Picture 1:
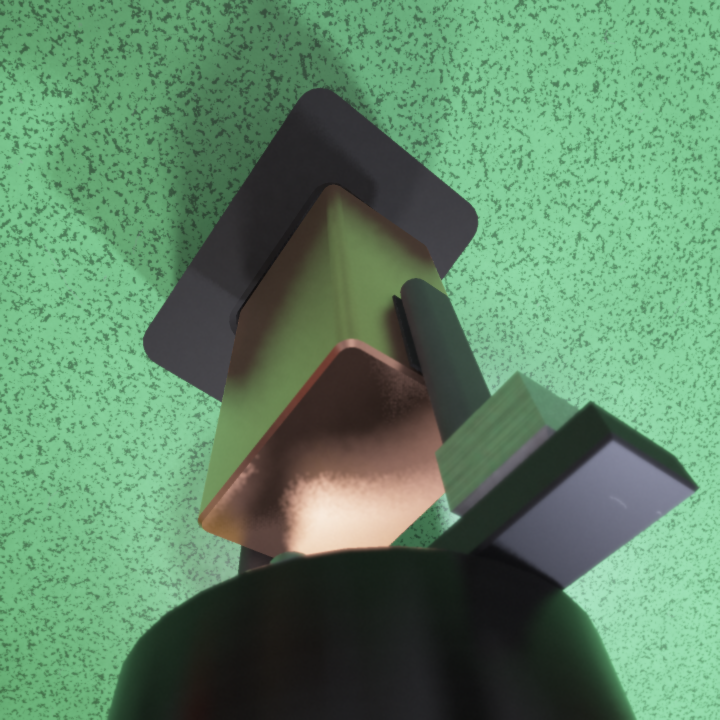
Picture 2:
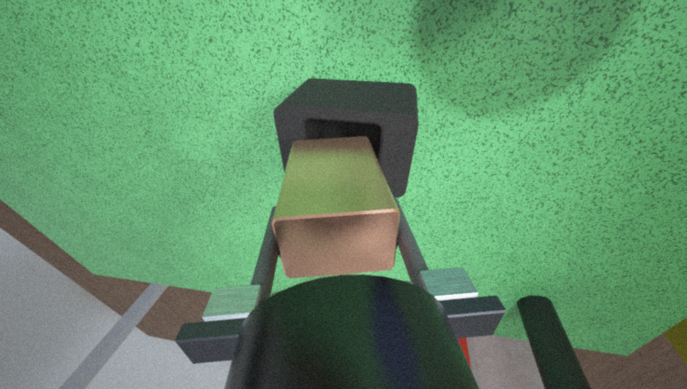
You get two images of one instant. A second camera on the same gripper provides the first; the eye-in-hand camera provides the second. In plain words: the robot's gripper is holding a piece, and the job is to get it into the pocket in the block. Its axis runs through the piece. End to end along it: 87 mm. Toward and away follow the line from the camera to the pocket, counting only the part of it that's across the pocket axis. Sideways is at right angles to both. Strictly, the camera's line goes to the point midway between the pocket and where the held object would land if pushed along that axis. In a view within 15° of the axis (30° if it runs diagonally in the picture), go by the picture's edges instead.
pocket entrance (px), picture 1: (328, 291)
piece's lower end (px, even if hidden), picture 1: (332, 283)
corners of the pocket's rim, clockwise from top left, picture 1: (327, 181), (426, 257), (329, 390), (228, 325)
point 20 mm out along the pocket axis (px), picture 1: (335, 302)
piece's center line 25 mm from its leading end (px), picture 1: (335, 323)
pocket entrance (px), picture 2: (341, 148)
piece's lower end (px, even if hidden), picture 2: (332, 162)
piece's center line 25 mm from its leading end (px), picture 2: (333, 179)
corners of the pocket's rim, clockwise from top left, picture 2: (302, 119), (381, 125), (377, 175), (308, 167)
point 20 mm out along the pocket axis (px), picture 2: (335, 162)
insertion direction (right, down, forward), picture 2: [0.20, -0.63, 0.75]
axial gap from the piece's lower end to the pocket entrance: 16.2 mm
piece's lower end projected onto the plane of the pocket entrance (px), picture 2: (336, 151)
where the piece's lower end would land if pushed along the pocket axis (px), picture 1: (327, 276)

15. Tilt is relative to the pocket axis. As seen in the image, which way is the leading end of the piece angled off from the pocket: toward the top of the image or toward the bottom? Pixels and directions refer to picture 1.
top

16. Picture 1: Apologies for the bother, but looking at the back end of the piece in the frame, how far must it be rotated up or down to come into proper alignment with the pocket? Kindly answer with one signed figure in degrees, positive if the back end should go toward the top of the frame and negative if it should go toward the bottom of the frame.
+16.5°

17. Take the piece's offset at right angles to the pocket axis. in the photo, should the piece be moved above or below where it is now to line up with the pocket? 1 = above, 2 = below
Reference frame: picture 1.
2

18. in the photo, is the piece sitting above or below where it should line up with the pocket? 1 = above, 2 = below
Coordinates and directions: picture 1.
1

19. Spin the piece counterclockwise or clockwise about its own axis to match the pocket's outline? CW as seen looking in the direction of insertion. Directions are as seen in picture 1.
clockwise

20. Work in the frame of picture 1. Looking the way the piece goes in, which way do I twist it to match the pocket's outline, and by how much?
Clockwise, 2.2°

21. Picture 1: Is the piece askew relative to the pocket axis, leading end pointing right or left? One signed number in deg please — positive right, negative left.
4.1

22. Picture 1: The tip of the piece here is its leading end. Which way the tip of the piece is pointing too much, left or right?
It points too much to the right.

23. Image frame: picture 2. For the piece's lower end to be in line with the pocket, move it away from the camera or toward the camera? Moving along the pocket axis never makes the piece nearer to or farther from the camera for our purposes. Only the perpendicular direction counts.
toward

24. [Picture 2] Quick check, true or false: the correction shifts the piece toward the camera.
True
